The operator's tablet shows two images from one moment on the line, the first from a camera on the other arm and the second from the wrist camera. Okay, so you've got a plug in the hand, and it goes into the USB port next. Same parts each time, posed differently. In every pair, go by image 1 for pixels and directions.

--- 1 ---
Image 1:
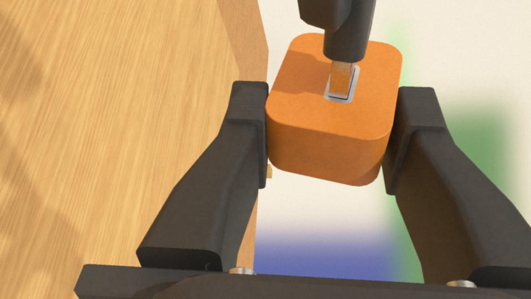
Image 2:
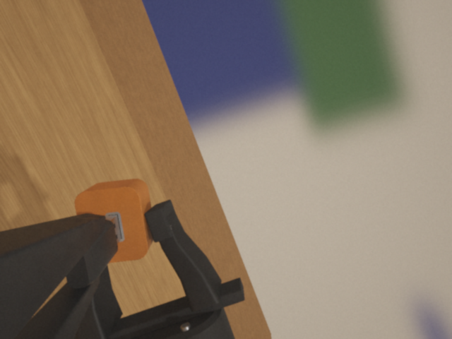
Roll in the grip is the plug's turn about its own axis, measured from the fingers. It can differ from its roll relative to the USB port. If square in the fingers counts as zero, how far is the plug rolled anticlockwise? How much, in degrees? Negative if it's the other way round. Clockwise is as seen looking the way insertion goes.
+15
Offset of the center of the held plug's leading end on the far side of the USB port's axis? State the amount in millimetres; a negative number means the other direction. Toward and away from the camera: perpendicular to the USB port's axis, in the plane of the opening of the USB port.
0.0
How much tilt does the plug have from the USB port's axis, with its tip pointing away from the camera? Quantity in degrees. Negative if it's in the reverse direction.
0
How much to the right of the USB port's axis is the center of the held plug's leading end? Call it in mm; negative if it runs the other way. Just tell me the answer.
-0.1

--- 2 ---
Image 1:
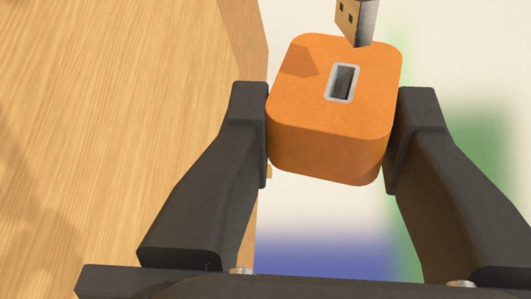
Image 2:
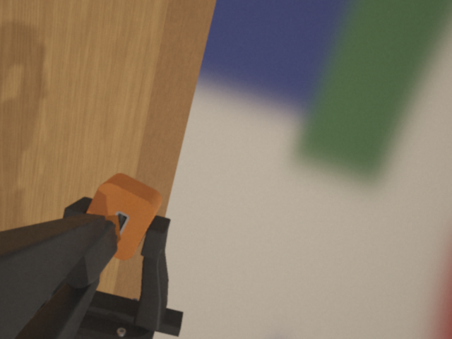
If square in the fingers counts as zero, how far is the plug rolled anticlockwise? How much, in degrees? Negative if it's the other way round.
+12
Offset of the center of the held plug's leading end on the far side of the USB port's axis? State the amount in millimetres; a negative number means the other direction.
+4.4
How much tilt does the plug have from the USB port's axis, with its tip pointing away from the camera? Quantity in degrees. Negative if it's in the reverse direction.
-4
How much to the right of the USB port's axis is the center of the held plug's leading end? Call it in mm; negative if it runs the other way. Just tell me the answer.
+0.8

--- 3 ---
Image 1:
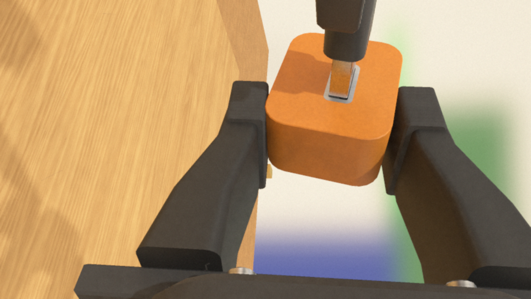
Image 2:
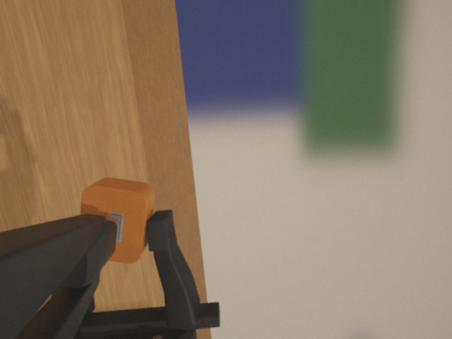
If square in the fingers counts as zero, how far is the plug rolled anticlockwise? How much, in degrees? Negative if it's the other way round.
0
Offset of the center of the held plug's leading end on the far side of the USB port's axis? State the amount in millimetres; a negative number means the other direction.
0.0
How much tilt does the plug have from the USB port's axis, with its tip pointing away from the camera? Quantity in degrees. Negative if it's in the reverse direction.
0
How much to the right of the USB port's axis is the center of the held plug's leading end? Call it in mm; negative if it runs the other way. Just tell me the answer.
0.0

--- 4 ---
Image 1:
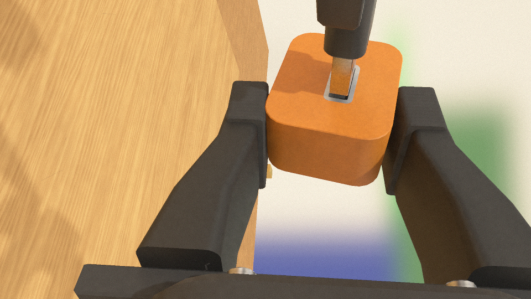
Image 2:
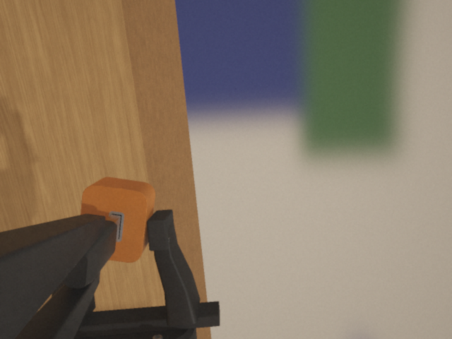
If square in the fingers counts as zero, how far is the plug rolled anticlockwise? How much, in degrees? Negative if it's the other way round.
0
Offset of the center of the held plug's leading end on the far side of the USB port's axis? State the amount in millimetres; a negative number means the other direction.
0.0
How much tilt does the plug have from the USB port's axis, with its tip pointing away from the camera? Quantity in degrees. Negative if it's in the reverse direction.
0
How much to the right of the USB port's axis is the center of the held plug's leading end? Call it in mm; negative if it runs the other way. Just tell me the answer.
0.0

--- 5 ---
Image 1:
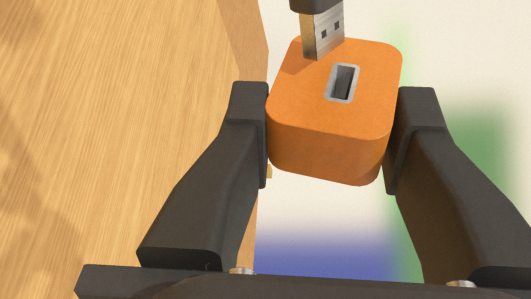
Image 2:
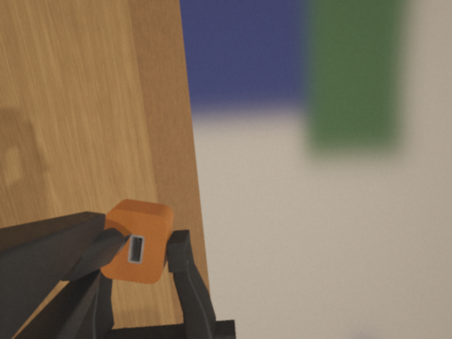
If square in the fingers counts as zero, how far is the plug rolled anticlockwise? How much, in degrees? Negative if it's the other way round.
-23
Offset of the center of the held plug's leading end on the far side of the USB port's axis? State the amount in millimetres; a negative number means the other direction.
+5.9
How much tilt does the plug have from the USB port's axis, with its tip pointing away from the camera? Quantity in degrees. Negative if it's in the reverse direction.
-12
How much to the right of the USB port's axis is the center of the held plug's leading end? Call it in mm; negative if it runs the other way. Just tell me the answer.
-5.2
